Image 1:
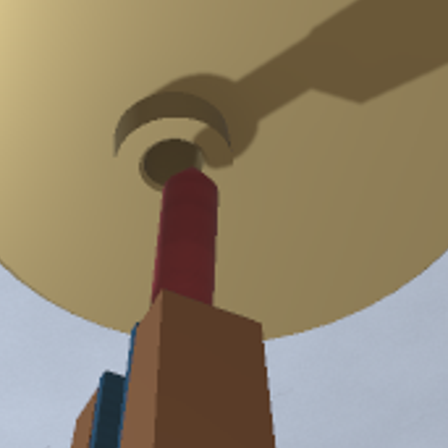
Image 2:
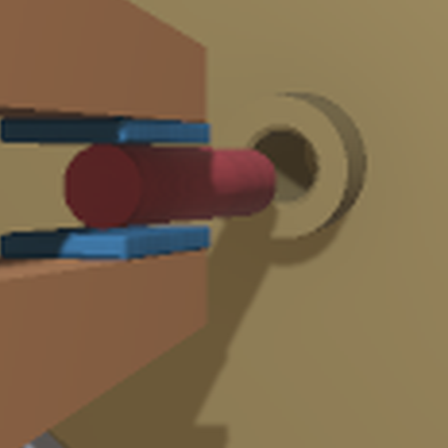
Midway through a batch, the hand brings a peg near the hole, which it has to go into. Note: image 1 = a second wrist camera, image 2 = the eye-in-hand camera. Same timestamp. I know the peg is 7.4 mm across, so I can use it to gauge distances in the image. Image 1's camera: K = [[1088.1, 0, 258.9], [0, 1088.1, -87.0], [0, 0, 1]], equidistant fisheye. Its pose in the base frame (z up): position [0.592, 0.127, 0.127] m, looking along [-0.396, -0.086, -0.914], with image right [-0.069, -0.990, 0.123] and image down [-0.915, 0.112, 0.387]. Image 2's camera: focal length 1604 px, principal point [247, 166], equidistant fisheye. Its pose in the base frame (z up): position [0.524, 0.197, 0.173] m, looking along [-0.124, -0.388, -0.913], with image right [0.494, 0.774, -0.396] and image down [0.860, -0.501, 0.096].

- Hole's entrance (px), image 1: [174, 166]
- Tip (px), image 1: [192, 172]
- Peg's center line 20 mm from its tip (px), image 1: [184, 275]
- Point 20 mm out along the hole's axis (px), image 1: [183, 261]
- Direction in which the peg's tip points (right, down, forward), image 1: [0.00, -0.43, 0.90]
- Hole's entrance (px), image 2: [280, 167]
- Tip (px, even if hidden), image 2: [257, 181]
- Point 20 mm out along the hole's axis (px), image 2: [206, 186]
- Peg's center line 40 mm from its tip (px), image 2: [119, 186]
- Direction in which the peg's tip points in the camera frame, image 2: [0.31, 0.00, 0.95]
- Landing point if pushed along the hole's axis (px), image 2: [264, 179]
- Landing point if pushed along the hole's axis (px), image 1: [191, 162]
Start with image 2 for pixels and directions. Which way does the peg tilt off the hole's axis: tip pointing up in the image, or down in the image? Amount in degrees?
Down, 4 degrees
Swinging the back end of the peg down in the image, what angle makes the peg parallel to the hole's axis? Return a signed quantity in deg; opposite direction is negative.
+4
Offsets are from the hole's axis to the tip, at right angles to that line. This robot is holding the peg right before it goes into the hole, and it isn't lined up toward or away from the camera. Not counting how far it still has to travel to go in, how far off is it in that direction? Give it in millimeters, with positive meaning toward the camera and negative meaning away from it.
-2 mm
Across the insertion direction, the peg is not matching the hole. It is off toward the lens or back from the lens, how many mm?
Back from the lens, 2 mm.
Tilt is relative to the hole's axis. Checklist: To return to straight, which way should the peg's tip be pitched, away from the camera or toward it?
The tip should be pitched 6° toward the camera.
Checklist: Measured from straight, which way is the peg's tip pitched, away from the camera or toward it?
The tip is pitched 6° away from the camera.
